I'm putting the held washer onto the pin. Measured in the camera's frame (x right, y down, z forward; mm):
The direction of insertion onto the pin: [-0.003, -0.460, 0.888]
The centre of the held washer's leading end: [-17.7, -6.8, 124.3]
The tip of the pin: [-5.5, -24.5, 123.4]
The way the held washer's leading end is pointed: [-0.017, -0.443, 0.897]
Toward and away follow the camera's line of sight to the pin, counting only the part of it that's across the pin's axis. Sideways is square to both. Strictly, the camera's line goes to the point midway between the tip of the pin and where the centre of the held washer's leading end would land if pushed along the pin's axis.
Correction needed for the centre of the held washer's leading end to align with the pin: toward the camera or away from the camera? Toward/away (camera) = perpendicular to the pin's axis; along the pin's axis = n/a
toward
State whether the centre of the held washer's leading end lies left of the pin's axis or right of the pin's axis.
left
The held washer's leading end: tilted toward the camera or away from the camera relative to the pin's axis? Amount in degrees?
away, 1°
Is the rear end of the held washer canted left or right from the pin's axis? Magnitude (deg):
right, 1°
